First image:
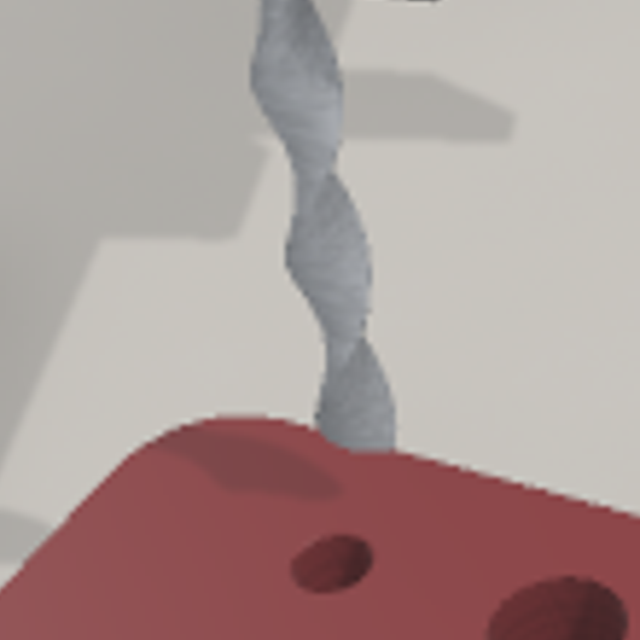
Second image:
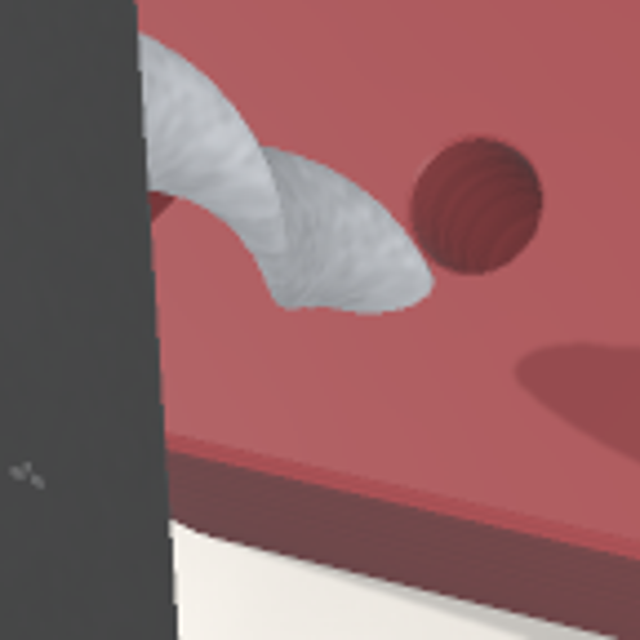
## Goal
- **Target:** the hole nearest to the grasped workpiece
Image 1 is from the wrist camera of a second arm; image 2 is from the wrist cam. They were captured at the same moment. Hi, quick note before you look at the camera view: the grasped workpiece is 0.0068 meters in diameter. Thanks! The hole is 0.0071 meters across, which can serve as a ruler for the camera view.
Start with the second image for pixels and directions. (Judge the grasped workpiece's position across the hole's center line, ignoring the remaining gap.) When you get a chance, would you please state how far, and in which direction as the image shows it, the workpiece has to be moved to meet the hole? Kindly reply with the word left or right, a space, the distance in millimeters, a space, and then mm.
right 3.0 mm
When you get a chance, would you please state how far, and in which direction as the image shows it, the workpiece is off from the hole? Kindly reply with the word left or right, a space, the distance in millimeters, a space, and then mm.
left 3.0 mm
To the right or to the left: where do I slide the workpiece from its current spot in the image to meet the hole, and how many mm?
To the right, 3.0 mm
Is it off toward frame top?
No
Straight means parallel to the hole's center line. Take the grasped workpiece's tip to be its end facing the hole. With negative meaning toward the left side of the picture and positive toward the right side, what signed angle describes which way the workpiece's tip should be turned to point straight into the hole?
-4°
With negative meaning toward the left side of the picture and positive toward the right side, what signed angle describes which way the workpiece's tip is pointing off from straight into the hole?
+4°
